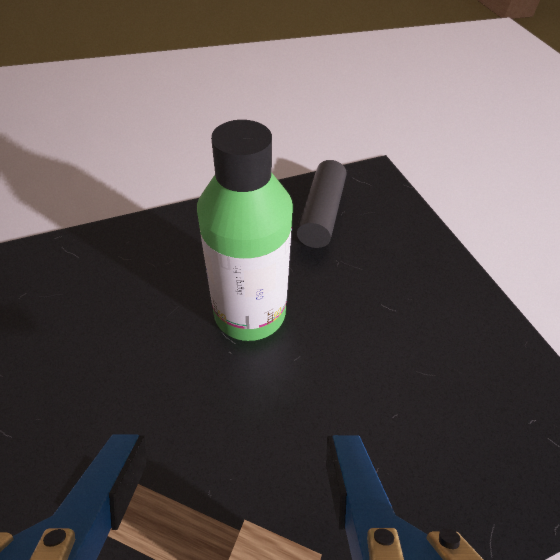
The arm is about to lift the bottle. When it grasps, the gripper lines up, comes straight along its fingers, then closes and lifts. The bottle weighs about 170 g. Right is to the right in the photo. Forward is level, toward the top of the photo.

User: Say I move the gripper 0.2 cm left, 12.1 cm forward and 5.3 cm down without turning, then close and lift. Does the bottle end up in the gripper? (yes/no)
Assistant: yes

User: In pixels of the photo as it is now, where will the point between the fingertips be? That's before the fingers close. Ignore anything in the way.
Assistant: (249, 270)

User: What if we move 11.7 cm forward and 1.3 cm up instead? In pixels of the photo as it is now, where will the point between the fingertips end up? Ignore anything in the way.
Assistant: (250, 189)

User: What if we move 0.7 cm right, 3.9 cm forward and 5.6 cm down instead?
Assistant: (262, 403)
